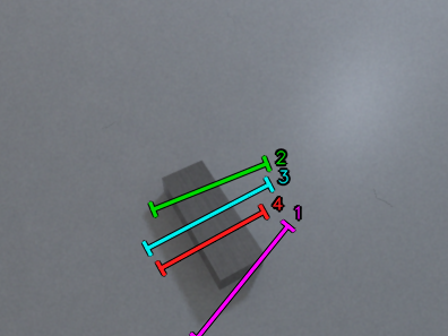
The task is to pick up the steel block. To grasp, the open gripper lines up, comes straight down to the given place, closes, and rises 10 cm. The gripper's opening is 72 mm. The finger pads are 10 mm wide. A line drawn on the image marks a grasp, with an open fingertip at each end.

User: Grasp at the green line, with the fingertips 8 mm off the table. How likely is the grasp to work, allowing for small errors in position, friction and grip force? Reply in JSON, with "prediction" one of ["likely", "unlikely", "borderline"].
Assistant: {"prediction": "likely"}
